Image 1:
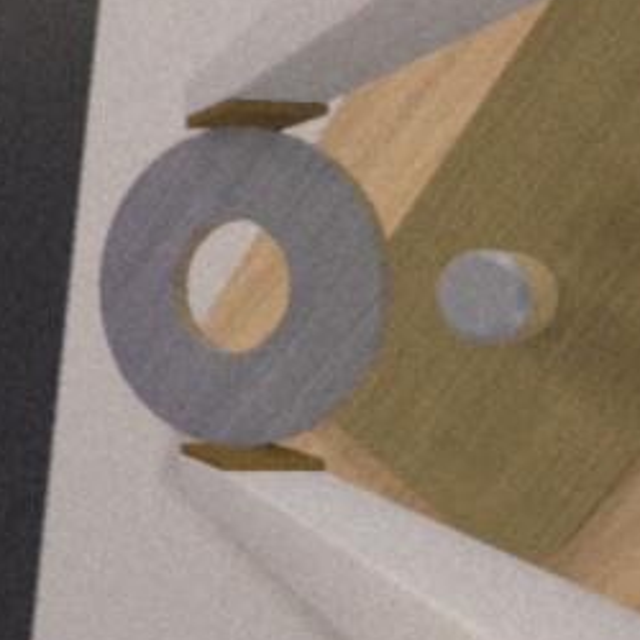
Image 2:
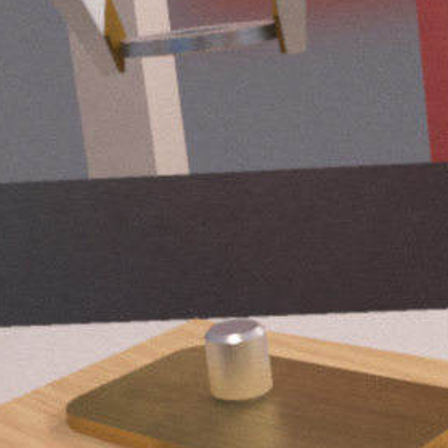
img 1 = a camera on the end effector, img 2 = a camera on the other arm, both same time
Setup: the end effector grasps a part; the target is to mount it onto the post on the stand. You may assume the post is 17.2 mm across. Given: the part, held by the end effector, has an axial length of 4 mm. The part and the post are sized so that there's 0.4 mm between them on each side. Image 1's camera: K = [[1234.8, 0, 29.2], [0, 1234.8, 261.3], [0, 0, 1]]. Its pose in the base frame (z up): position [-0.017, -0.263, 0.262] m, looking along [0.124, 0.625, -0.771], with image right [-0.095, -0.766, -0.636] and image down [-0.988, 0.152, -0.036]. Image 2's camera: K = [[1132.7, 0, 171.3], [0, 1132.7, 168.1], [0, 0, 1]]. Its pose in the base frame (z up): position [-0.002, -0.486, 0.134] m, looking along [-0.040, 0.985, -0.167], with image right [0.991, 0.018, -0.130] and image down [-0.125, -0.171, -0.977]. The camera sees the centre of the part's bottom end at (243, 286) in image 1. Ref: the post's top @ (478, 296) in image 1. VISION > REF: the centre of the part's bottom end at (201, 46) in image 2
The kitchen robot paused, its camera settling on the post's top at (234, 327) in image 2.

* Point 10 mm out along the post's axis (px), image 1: (458, 295)
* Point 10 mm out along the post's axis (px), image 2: (229, 292)
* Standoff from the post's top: 78 mm
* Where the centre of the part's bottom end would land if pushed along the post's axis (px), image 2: (236, 322)
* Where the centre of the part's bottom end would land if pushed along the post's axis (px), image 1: (456, 295)
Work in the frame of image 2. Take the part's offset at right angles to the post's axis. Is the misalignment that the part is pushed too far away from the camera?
Yes
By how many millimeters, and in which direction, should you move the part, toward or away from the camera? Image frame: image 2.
4 mm toward the camera
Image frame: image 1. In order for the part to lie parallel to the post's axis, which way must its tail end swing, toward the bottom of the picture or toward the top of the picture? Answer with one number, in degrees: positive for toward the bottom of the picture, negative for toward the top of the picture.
0
